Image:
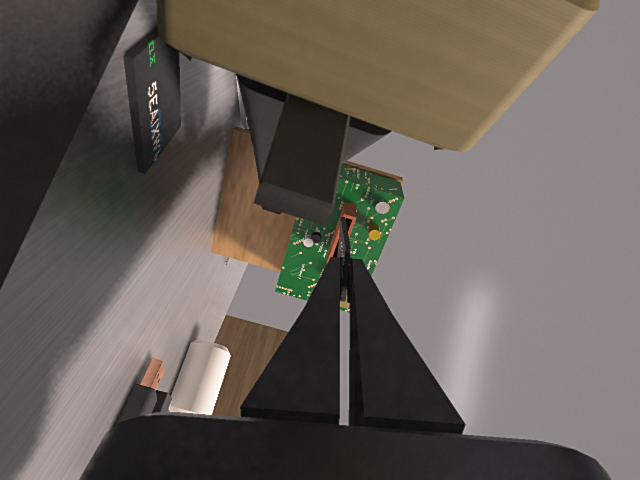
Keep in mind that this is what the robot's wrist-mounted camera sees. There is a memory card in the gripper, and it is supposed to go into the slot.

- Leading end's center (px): [340, 241]
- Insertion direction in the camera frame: [0.08, -0.49, 0.87]
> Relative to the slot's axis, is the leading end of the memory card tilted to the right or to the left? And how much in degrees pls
Left, 5 deg
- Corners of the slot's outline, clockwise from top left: [346, 217], [352, 219], [336, 263], [330, 261]
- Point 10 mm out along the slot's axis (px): [340, 252]
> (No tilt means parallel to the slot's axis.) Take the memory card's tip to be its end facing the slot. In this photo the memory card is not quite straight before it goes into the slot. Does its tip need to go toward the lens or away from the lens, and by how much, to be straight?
Toward the lens, 4°
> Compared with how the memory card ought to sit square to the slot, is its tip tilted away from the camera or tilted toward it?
Away from the camera
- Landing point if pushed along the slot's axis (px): [341, 239]
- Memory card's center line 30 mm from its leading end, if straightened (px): [337, 277]
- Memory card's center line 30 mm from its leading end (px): [345, 273]
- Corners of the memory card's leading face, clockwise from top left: [340, 216], [345, 217], [341, 264], [336, 263]
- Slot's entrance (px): [341, 241]
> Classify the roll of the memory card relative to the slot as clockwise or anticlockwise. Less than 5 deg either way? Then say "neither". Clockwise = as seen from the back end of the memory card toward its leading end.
Anticlockwise
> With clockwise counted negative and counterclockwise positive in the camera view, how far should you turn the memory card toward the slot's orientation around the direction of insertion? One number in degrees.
-13°
